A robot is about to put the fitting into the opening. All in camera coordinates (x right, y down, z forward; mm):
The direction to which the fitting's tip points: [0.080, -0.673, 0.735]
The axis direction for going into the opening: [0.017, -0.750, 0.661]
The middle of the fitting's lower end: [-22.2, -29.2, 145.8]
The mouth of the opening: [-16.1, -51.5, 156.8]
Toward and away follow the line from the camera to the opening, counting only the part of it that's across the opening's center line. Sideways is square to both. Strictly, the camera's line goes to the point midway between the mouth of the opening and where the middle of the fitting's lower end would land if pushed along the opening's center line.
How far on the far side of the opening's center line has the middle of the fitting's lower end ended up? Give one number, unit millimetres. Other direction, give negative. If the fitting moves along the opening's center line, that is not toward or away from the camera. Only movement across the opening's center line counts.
8
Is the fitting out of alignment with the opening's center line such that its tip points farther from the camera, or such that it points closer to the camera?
farther
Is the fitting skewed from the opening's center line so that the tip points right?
yes
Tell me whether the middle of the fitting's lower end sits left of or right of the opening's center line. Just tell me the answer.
left
